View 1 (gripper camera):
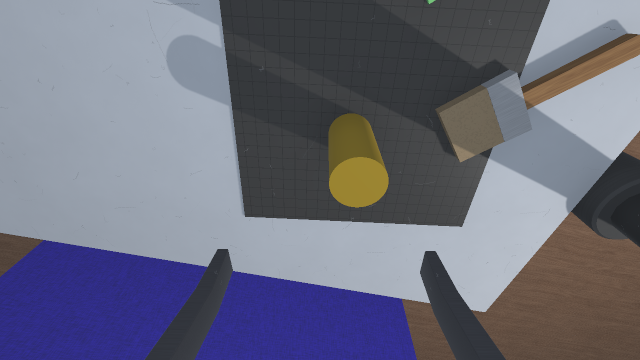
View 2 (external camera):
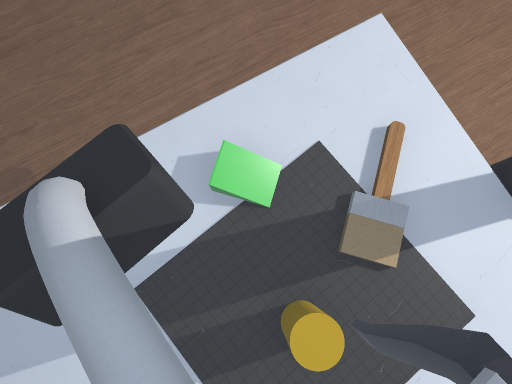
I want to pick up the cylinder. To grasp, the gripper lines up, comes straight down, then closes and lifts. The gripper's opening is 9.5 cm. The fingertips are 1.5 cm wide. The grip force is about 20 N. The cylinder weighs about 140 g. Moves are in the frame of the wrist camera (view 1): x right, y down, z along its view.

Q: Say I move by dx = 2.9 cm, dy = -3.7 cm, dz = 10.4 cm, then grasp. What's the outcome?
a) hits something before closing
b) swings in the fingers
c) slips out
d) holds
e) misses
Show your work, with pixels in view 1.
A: Open fingertips: (301, 183) and (413, 183)
Their height above the table: 7.5 cm
Way in: clear.
The fingers overlap it by 2.2 cm from their tips.
Width at the pads: 4.2 cm
Once gripped, the pads press on it about 20° from head-on.
Weight: about 140 g
Center of mass: (353, 155), 1.4 cm horizontally from the middle of where it's gripped
The pads can hold that.
Answer: d

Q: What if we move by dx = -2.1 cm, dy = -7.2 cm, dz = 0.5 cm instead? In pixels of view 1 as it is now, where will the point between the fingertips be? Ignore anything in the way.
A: (283, 119)

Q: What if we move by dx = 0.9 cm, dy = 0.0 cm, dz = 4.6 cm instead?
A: (337, 242)

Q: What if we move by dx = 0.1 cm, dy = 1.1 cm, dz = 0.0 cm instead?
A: (327, 284)

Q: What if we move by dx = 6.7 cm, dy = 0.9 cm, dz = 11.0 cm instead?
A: (400, 236)

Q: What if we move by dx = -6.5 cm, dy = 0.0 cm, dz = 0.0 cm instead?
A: (194, 261)

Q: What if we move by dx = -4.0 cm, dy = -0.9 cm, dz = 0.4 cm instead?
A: (246, 241)

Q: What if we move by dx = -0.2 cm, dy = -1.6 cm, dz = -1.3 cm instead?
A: (322, 233)

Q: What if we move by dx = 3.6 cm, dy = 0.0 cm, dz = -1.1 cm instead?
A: (404, 268)
